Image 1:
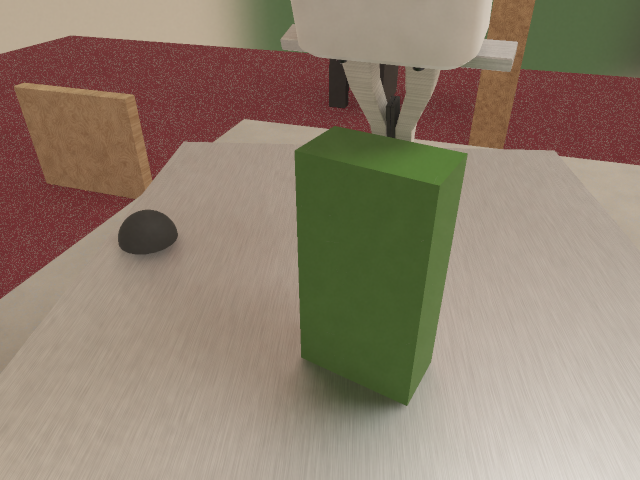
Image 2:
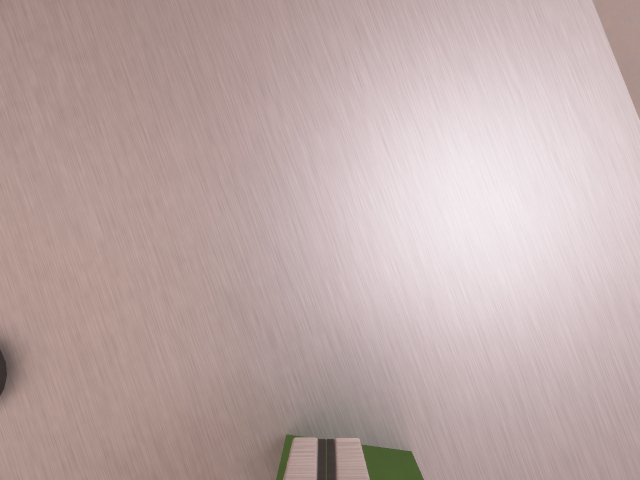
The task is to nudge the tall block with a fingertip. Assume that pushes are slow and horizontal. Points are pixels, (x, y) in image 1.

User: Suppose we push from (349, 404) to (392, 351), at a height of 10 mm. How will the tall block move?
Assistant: It slides, and turns counterclockwise by about 20° (seen from above).

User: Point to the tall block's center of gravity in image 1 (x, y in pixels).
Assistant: (372, 270)
